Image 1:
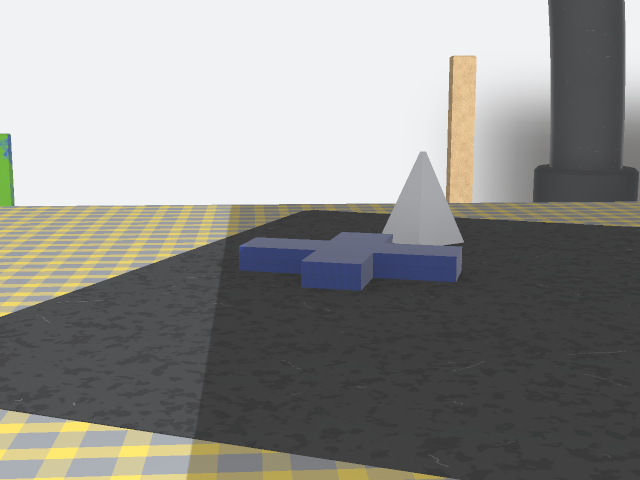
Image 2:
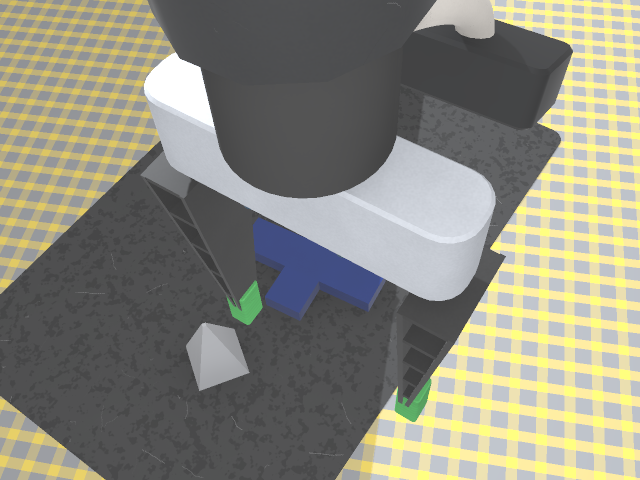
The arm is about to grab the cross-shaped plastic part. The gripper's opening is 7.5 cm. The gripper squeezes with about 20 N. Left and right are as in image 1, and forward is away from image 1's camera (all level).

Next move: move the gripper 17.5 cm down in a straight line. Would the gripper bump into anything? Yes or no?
Yes
